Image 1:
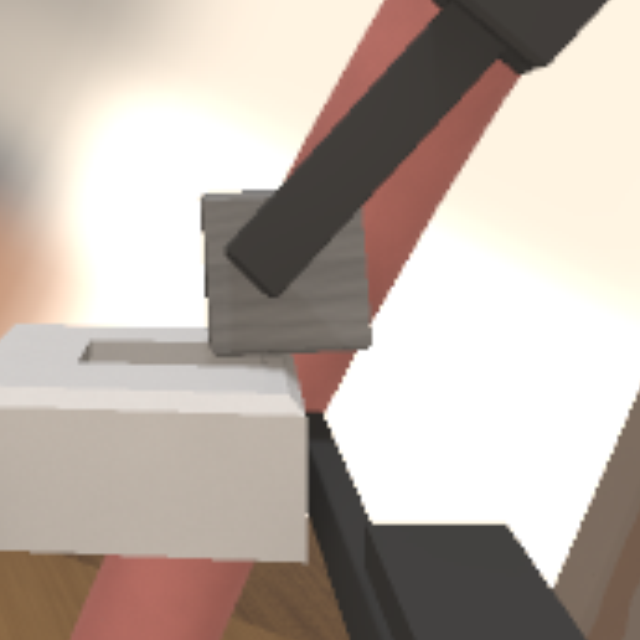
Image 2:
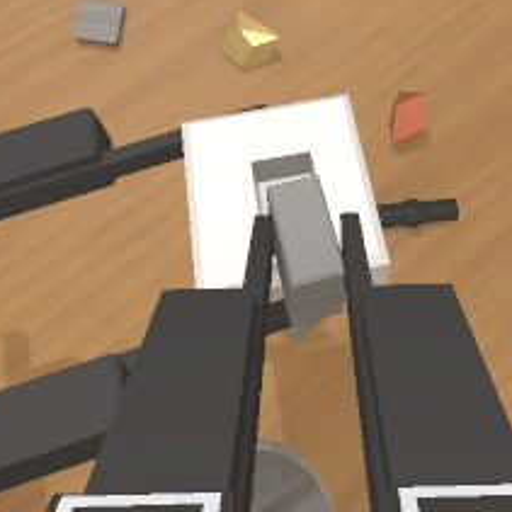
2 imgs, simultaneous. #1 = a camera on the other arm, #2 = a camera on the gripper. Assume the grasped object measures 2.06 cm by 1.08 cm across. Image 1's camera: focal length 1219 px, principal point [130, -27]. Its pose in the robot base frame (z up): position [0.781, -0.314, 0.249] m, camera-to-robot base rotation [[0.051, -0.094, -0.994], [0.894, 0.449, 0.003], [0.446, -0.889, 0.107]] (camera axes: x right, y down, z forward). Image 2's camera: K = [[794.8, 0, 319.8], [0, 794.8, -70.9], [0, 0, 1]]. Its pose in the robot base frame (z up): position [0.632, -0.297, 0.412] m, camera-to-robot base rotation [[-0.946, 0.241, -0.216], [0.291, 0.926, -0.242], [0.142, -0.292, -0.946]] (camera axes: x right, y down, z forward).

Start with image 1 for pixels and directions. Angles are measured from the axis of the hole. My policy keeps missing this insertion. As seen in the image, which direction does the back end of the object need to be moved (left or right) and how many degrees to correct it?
Right, 4 degrees

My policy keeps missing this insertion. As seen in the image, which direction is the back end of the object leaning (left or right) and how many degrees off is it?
Left, 4 degrees

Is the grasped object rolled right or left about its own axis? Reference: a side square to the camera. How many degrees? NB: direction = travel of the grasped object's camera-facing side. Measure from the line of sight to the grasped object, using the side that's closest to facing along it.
right, 6 deg

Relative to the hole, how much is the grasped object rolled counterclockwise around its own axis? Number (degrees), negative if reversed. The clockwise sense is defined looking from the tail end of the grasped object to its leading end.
4

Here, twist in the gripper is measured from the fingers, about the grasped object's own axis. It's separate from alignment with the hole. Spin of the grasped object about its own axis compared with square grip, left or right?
right
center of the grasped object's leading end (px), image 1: [287, 347]
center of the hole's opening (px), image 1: [173, 352]
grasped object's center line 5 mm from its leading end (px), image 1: [285, 309]
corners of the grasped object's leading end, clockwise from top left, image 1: [213, 345], [354, 338], [366, 350], [217, 357]
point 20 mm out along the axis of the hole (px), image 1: [174, 200]
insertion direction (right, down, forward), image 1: [-0.01, 1.00, -0.09]
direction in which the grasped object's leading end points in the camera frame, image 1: [0.05, 0.99, -0.14]
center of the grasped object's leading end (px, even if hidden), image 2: [304, 271]
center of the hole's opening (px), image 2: [289, 205]
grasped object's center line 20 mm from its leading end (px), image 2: [305, 228]
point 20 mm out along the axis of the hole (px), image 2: [286, 165]
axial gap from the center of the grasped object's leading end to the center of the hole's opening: 0.9 mm
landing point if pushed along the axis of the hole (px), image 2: [304, 272]
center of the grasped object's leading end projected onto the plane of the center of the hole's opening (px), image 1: [287, 354]
